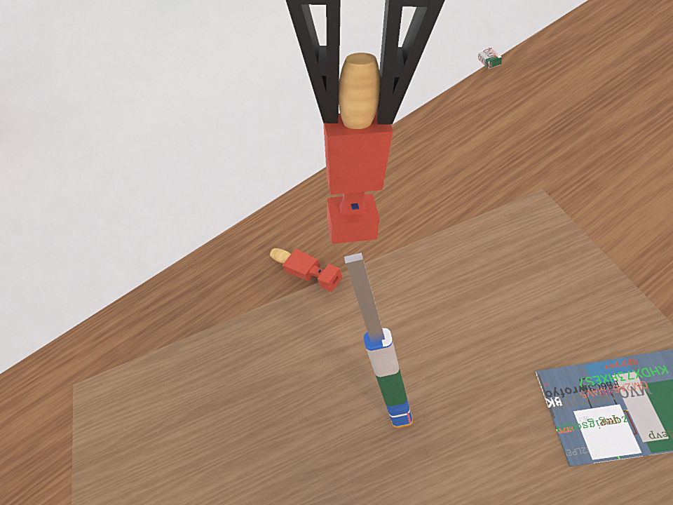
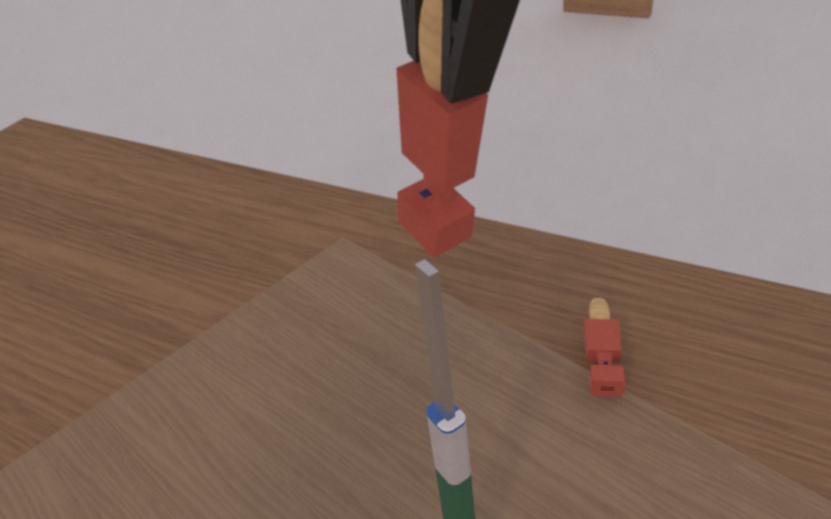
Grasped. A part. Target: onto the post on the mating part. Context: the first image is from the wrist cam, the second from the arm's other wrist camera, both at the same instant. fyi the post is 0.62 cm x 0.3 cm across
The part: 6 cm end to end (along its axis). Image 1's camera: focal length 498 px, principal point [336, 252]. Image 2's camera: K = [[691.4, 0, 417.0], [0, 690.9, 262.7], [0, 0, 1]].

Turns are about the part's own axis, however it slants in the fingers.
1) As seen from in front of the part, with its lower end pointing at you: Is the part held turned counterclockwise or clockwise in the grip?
clockwise
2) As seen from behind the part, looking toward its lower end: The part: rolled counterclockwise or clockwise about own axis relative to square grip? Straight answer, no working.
counterclockwise
